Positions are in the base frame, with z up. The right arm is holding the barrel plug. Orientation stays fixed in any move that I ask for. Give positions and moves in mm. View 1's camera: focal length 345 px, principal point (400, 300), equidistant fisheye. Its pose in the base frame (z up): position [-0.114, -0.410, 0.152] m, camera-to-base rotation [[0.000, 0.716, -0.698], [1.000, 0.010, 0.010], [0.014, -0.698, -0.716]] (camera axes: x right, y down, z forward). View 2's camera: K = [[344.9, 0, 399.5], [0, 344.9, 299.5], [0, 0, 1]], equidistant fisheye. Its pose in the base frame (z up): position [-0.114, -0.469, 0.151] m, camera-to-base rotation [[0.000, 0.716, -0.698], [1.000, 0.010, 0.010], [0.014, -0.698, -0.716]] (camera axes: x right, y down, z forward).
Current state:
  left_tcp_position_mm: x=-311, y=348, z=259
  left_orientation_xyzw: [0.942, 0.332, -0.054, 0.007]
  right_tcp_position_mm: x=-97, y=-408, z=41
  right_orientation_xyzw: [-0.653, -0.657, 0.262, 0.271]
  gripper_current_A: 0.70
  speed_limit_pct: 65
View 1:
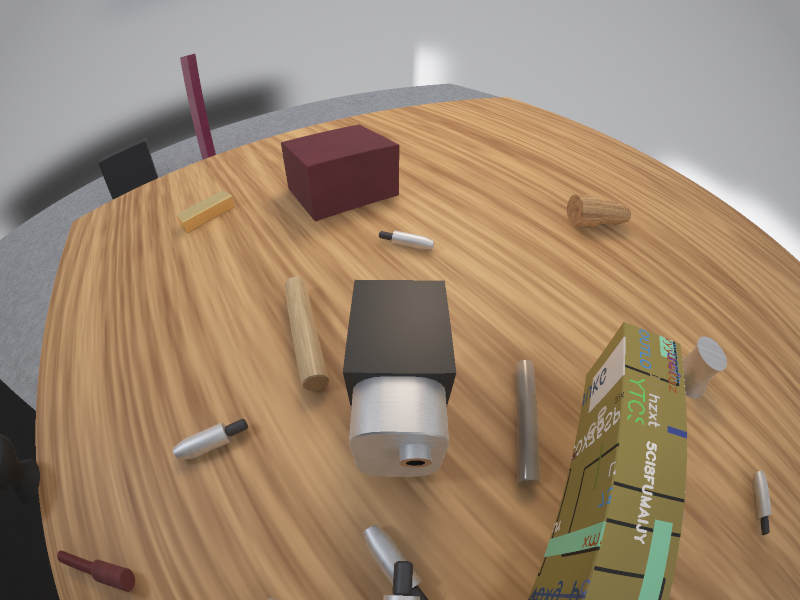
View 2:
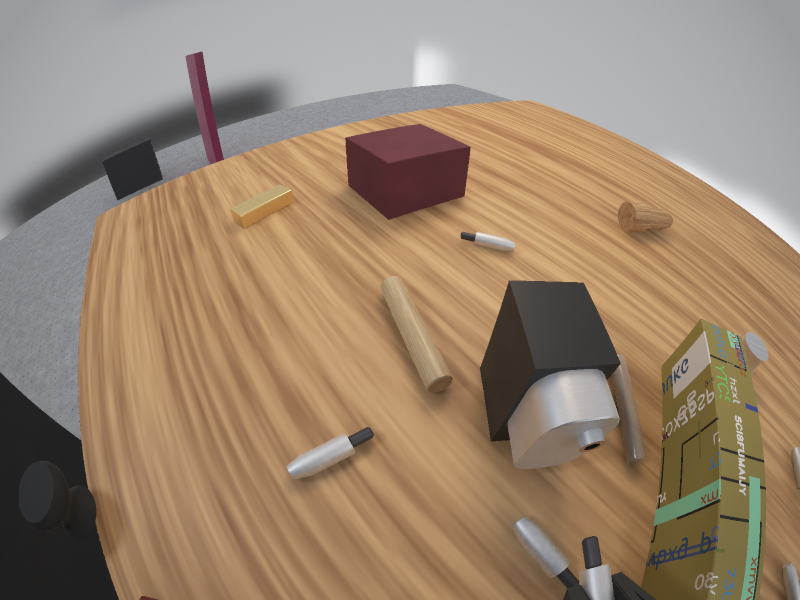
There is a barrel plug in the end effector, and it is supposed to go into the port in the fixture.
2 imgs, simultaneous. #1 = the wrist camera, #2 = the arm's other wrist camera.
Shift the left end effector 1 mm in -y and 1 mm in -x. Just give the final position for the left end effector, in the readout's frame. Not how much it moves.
x=-312, y=347, z=259
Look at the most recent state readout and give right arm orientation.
[-0.653, -0.657, 0.262, 0.271]
